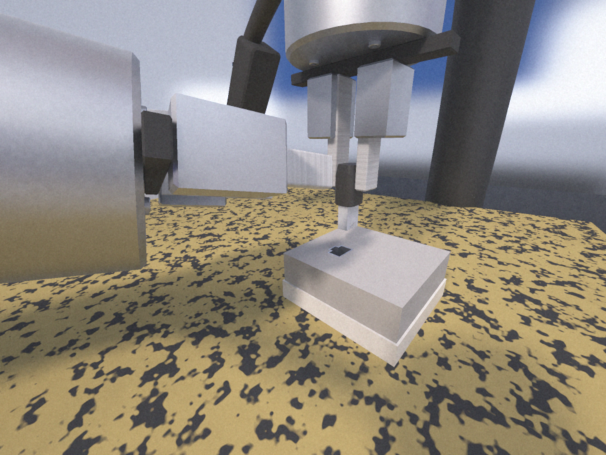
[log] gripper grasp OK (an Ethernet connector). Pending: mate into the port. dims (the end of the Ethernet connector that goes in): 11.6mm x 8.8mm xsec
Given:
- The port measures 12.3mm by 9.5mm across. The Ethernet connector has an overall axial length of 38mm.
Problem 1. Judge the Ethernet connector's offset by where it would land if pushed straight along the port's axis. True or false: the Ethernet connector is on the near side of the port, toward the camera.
False
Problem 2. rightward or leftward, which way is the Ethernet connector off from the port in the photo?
rightward
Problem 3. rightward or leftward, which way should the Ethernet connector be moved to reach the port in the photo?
leftward
